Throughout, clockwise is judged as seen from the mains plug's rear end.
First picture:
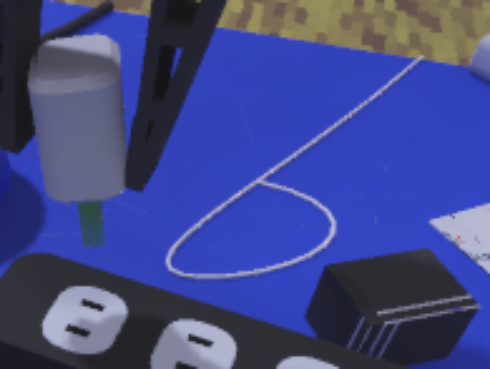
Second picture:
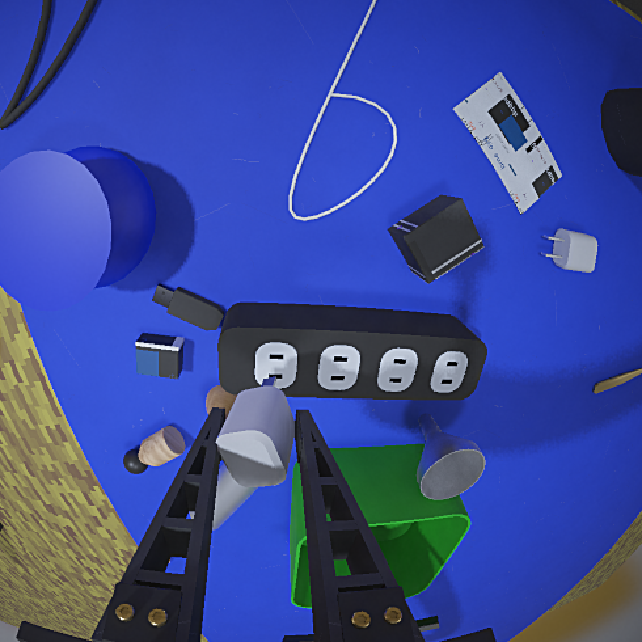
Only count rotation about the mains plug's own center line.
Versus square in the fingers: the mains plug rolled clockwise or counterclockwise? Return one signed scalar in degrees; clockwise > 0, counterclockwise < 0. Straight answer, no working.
-22

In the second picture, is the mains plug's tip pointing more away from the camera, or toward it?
Away
